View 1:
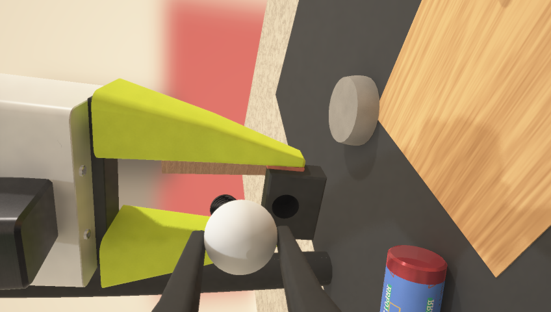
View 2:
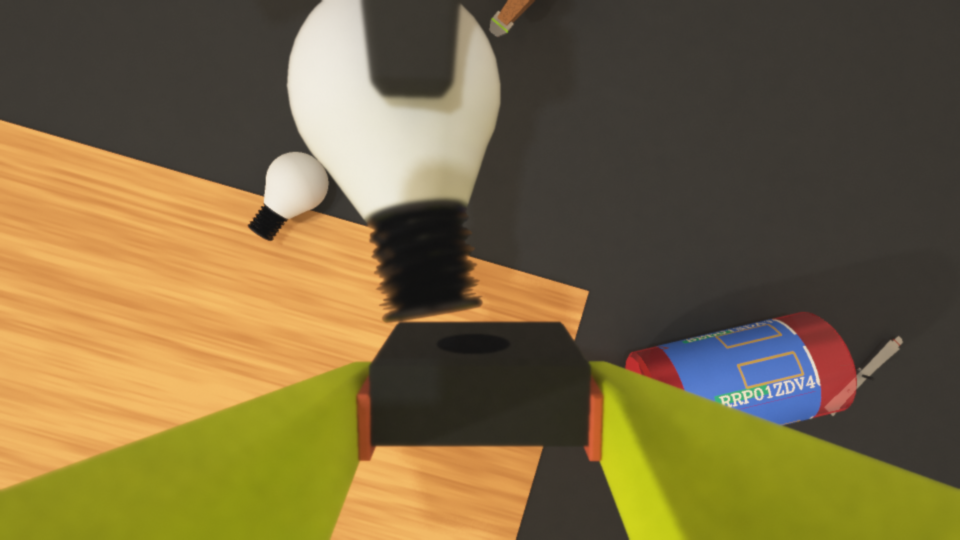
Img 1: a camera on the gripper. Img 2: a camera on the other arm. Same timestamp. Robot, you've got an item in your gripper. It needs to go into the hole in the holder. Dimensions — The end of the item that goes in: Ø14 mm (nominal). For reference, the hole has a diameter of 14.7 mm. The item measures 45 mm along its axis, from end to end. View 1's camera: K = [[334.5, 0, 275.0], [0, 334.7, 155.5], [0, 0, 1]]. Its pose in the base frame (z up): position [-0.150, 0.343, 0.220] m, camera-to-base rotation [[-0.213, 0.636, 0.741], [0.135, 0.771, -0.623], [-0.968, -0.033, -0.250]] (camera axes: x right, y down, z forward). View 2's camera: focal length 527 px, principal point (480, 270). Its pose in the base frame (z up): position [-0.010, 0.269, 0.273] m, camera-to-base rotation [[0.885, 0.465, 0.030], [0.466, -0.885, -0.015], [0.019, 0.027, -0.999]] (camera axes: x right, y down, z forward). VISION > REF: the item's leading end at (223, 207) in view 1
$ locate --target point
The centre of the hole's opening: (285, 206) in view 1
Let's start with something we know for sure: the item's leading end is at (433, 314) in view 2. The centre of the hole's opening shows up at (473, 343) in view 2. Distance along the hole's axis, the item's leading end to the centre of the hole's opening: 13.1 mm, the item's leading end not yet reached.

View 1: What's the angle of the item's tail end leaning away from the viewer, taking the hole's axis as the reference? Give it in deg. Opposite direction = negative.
-6.8

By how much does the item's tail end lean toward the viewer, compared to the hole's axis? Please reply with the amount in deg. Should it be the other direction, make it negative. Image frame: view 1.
6.8

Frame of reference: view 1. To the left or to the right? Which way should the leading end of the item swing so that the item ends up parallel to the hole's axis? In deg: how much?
15.1° right

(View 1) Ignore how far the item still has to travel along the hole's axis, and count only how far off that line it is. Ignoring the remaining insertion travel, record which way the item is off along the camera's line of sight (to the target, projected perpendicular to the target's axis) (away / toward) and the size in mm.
Toward, 12 mm
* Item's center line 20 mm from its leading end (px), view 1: (234, 224)
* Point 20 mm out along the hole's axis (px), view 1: (291, 228)
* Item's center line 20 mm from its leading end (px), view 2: (409, 170)
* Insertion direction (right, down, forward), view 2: [0.00, 0.99, 0.14]
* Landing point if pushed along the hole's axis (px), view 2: (434, 408)
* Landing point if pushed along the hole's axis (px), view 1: (224, 194)
